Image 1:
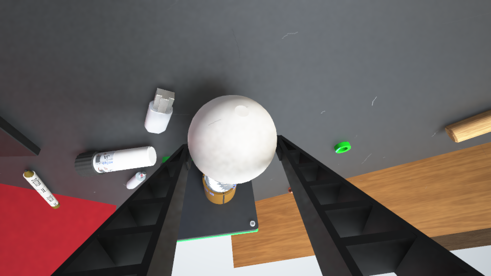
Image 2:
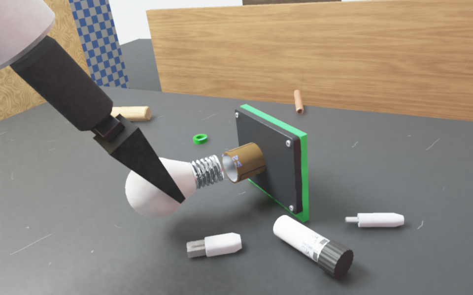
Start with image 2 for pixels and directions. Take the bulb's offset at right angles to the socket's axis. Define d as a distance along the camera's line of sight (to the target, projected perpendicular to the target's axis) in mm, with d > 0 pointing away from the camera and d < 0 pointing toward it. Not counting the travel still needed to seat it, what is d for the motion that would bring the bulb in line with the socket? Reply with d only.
2
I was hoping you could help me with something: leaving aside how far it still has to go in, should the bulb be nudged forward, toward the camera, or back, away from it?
back
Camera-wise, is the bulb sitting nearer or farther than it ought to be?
nearer
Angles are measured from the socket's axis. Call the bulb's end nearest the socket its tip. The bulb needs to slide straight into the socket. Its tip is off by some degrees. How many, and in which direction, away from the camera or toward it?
6 degrees, toward the camera.
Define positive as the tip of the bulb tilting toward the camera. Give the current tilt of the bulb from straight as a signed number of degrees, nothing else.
6
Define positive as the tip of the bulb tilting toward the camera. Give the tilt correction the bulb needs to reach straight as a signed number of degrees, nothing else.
-6
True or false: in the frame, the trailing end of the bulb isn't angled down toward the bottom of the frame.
True
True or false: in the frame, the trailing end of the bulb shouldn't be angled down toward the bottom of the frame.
False
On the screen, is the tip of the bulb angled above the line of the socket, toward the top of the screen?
No
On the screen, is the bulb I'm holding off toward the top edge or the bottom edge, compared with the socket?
top
